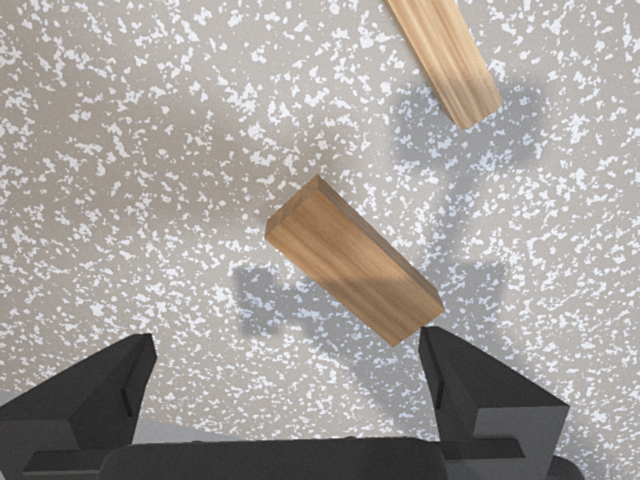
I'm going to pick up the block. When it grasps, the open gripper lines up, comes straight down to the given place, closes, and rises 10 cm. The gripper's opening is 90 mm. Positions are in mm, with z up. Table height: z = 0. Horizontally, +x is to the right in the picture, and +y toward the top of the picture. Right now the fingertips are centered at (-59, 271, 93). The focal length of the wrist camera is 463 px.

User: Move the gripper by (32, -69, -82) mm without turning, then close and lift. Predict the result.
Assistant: It slips out as the fingers close.
